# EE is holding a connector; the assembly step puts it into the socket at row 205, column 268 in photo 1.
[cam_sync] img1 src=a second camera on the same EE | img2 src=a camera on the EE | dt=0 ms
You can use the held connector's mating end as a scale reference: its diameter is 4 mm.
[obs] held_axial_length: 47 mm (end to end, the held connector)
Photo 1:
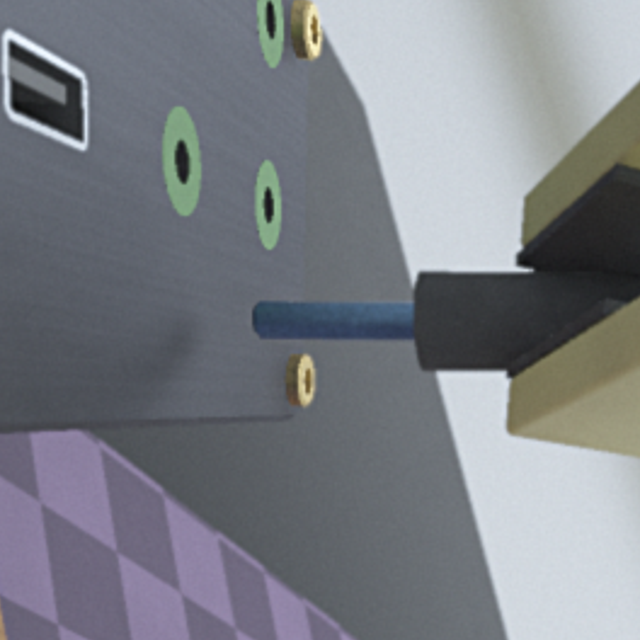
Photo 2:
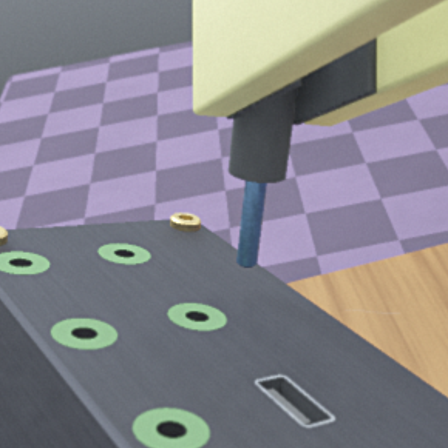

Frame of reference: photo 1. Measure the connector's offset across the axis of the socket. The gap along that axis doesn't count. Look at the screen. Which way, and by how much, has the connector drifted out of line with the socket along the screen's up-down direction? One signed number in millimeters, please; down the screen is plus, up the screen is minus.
+12.6 mm

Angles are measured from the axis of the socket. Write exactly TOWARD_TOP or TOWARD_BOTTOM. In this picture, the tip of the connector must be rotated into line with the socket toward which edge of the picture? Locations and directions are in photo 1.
TOWARD_TOP

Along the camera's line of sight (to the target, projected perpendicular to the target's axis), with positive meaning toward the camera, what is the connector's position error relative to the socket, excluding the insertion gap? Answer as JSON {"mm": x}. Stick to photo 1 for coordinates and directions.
{"mm": 22.0}

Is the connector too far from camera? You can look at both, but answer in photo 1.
No
